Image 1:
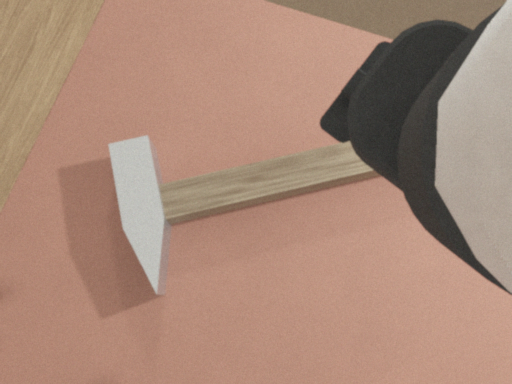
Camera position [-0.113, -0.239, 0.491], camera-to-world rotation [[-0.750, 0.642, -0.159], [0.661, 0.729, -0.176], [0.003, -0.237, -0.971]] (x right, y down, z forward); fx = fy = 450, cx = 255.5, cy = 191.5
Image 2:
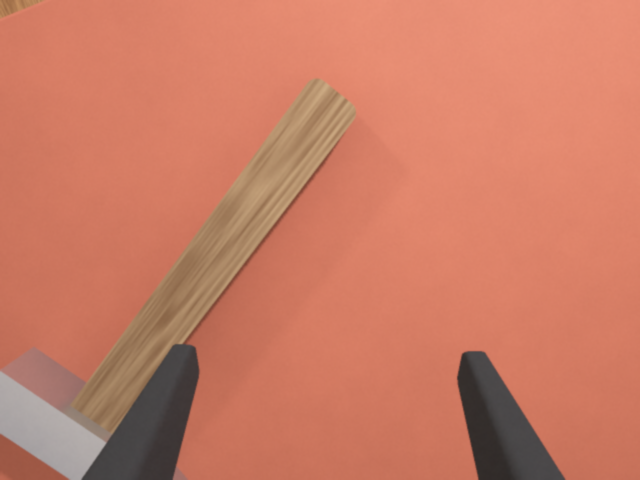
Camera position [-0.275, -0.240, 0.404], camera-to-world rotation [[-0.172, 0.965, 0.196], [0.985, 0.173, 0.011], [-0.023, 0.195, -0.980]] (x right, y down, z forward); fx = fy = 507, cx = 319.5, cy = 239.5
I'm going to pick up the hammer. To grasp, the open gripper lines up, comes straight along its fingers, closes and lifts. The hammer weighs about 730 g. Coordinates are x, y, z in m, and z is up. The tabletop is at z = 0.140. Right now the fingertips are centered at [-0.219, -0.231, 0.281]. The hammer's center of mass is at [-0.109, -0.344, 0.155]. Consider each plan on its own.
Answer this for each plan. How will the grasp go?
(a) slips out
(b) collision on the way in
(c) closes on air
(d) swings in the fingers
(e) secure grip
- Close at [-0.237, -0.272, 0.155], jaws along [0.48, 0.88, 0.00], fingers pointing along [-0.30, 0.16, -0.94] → d
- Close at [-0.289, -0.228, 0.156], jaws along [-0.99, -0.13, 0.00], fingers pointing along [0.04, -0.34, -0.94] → a
